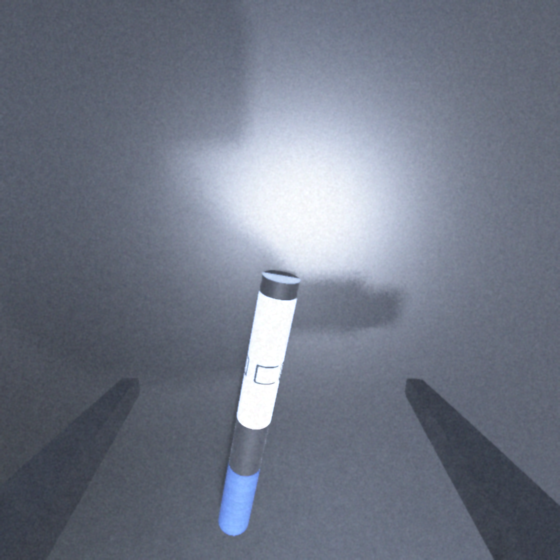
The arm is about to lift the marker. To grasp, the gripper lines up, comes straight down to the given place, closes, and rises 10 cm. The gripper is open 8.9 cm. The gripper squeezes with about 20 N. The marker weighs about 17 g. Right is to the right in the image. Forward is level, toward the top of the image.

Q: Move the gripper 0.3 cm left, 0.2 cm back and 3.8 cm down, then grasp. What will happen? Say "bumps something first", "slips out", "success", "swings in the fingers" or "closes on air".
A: success
